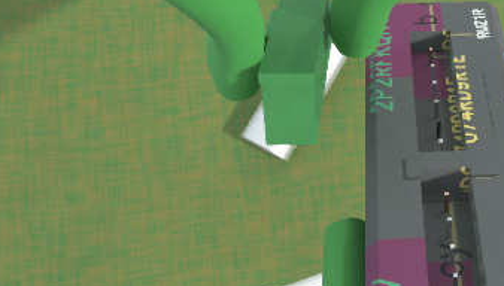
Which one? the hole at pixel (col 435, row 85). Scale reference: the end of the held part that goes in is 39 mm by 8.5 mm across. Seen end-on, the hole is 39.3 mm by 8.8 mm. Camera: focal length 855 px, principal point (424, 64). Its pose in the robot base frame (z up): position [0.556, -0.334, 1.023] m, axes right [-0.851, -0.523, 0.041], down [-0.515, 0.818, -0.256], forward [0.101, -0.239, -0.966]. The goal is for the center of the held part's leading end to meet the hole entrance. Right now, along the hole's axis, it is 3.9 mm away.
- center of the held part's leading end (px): (302, 89)
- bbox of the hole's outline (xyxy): [409, 30, 467, 152]
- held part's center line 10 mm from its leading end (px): (299, 42)
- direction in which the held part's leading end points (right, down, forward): [-0.02, 0.89, 0.46]
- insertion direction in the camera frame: [0.00, 0.81, 0.58]
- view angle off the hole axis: 53°
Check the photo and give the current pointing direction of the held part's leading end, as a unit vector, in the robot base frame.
[-0.40, 0.63, -0.67]
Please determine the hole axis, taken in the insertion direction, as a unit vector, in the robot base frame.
[-0.36, 0.53, -0.77]
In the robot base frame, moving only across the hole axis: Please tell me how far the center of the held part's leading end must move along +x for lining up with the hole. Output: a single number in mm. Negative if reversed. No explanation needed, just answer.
-18.9
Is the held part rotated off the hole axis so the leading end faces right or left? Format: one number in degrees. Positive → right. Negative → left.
-1
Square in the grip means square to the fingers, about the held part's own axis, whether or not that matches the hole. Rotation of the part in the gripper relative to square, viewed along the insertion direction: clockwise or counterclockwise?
Clockwise
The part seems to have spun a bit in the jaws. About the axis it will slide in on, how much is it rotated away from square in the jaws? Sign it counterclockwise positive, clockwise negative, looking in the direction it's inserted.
-26°
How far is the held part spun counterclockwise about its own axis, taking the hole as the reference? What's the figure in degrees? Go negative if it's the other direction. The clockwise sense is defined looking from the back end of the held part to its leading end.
-1
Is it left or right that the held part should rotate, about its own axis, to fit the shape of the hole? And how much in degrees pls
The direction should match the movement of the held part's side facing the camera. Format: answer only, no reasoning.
1° right
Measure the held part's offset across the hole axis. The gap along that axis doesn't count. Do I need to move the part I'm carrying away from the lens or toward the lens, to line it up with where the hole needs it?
I need to move it away from the lens.
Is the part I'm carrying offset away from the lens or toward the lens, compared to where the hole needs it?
It's offset toward the lens.
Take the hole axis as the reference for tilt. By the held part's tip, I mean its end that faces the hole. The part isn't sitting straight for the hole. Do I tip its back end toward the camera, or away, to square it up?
Toward
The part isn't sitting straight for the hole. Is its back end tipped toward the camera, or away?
Away
